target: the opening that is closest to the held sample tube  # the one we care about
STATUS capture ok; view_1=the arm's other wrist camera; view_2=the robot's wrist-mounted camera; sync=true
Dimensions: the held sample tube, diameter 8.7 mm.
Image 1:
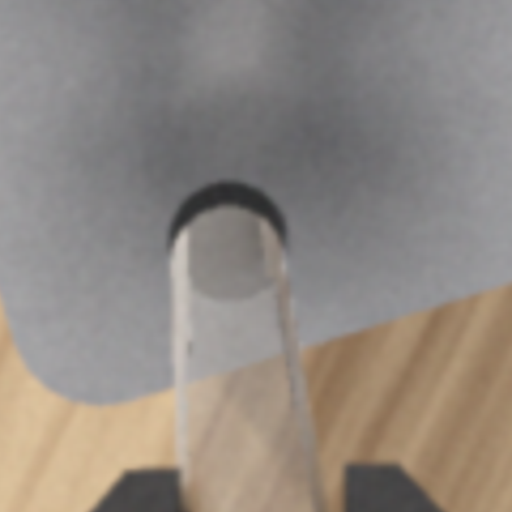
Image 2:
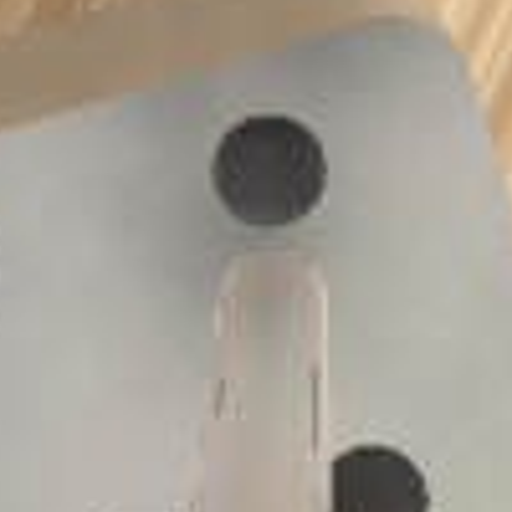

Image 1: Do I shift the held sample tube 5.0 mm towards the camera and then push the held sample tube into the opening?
Not yet. That move goes the wrong way. Tilt the held sample tube's tail end 3° left, pivoting on its tip. Shift the held sample tube 5.0 mm away from the camera. Then guide it straight in.
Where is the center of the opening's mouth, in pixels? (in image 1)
(228,241)
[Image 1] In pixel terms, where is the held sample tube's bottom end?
(227,258)
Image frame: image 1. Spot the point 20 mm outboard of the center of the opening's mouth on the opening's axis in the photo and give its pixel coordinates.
(226,338)
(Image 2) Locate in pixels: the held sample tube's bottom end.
(273,293)
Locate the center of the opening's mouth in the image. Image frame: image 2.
(269,171)
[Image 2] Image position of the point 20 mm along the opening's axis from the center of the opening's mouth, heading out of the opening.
(274,244)
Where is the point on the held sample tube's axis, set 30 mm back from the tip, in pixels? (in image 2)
(263,458)
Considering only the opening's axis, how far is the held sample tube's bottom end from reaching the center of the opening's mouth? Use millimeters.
17.2 mm
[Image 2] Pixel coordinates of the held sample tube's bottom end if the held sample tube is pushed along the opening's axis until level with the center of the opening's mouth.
(269,225)
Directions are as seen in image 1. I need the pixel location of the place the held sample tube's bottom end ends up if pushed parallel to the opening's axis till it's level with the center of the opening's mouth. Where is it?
(228,183)
